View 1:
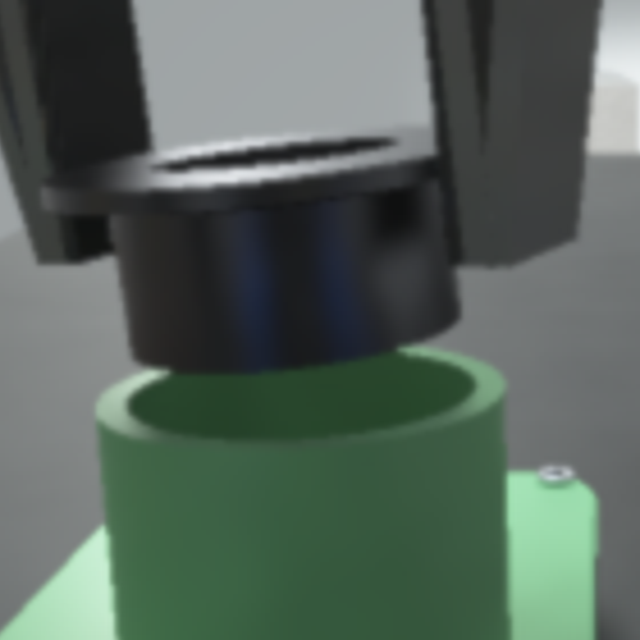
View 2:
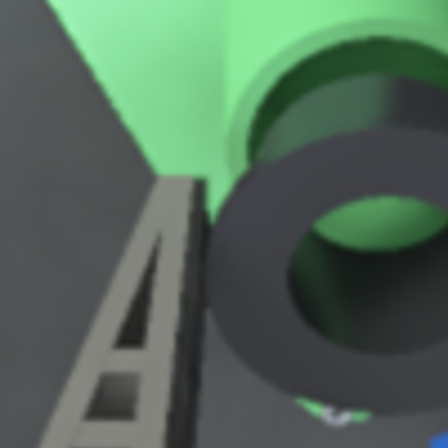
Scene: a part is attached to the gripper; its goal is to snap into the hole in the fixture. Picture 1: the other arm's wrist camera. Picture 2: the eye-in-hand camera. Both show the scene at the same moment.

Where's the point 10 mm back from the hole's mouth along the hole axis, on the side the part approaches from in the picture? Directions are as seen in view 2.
(383, 200)
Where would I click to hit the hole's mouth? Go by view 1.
(303, 389)
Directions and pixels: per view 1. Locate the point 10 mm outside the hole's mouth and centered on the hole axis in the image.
(297, 283)
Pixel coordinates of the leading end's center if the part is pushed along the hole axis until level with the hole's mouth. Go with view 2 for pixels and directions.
(373, 148)
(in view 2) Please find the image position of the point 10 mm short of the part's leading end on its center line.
(383, 237)
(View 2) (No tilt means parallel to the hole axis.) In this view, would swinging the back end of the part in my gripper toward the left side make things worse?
Yes
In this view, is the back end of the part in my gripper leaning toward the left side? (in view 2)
Yes
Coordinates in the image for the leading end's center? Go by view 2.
(378, 177)
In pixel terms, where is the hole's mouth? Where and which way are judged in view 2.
(373, 146)
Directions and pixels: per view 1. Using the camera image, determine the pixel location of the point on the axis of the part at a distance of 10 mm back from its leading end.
(284, 222)
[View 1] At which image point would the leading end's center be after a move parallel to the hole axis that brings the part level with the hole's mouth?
(301, 390)
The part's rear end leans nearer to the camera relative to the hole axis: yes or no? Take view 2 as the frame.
No
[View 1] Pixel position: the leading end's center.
(298, 331)
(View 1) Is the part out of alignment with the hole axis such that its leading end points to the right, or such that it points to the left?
Right
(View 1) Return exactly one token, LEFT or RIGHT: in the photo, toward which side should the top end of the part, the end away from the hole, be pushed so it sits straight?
RIGHT
